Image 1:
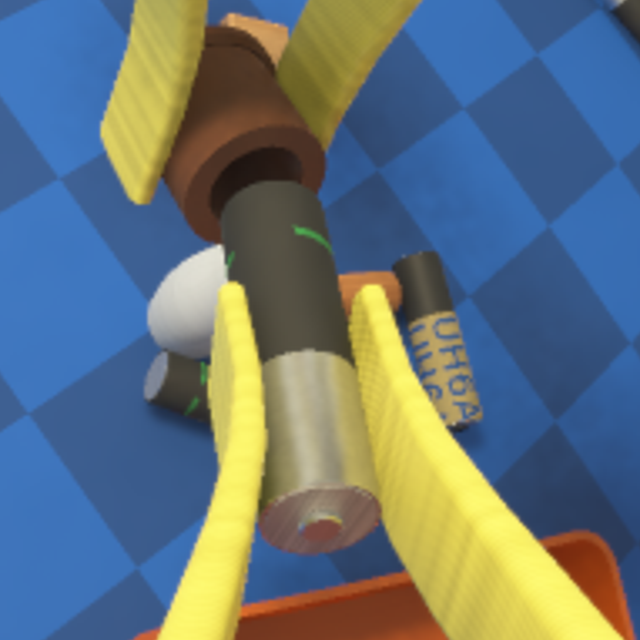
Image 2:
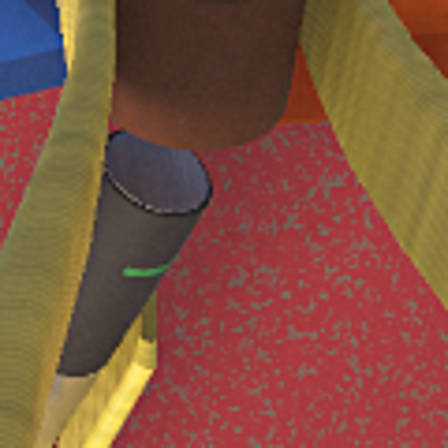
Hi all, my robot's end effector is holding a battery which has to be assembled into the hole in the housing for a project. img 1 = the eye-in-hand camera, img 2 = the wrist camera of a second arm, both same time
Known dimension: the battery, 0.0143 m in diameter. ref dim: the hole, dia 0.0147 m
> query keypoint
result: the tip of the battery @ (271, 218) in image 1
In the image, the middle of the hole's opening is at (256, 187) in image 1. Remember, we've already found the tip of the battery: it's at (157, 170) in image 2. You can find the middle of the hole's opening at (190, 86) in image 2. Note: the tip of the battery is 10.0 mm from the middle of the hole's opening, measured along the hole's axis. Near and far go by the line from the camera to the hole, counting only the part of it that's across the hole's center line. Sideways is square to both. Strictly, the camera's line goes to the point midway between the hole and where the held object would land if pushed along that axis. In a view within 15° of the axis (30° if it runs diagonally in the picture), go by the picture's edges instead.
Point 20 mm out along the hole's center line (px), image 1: (315, 282)
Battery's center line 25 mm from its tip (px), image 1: (294, 355)
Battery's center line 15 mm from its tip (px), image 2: (107, 254)
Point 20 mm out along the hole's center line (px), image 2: (171, 216)
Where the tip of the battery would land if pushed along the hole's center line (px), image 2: (165, 102)
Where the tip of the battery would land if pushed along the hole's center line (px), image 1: (243, 172)

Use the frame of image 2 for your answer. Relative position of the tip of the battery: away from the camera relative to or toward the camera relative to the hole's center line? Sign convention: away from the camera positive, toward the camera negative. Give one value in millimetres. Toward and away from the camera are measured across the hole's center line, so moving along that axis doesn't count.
-3.5

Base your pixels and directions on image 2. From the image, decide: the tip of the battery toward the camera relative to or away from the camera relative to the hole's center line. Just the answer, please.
Toward

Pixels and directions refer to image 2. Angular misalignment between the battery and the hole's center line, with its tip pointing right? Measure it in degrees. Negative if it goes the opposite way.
17

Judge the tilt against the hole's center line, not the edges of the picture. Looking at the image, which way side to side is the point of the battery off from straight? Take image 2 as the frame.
Right

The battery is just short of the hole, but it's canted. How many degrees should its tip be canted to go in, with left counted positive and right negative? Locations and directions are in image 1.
+15°

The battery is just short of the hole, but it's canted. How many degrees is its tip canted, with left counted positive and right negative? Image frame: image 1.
-15°
